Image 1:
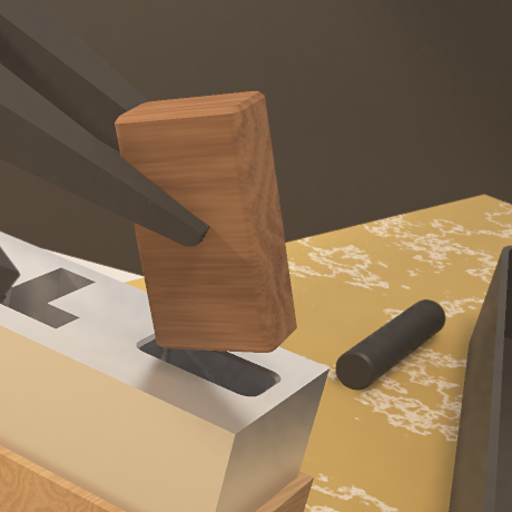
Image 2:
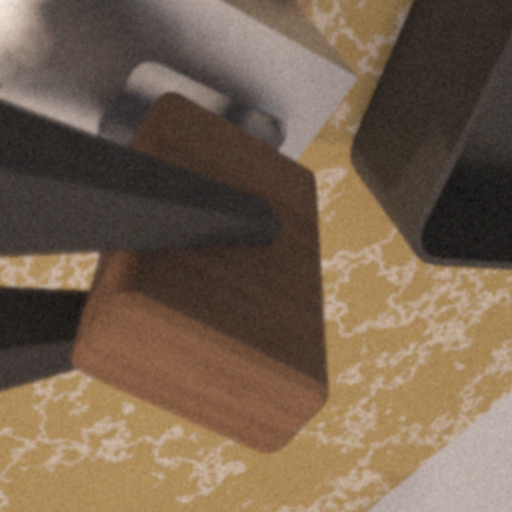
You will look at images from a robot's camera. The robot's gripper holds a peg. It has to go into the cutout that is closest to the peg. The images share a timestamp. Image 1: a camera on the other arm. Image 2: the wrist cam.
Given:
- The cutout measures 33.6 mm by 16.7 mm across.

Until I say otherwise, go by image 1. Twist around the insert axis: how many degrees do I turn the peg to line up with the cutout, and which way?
3°, clockwise

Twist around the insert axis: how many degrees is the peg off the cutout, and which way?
3°, counterclockwise

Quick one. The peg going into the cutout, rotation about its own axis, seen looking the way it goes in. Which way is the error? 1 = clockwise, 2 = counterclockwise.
2

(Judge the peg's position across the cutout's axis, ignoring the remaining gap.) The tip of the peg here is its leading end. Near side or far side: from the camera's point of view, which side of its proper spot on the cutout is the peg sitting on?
Near side

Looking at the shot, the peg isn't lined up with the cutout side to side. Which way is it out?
Right

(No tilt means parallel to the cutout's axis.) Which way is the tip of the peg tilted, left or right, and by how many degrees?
Right, 21 degrees
